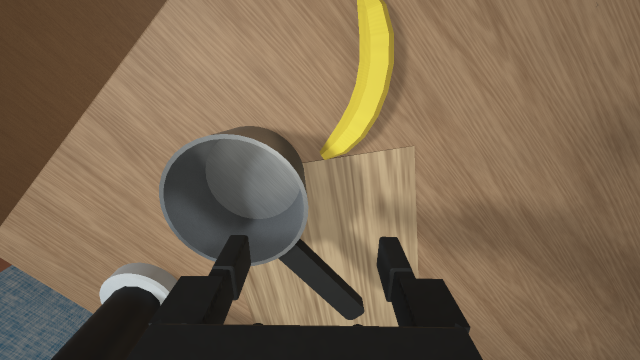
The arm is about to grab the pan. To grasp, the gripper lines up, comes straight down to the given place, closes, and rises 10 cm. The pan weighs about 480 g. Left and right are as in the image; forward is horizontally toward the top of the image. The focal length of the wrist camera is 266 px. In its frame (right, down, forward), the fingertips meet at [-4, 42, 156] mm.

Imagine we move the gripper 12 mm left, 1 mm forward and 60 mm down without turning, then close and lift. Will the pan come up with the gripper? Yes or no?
No

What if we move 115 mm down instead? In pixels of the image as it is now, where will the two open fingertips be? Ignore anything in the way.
[279, 177] and [355, 178]

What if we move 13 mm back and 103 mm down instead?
[278, 194] and [356, 195]

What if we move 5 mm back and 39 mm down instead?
[263, 222] and [366, 223]

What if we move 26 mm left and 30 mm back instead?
[213, 289] and [332, 291]

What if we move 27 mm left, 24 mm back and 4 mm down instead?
[212, 277] and [330, 279]

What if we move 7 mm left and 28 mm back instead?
[243, 287] and [363, 288]

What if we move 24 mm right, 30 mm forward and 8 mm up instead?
[286, 211] and [431, 213]

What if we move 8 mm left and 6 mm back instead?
[237, 258] and [362, 259]
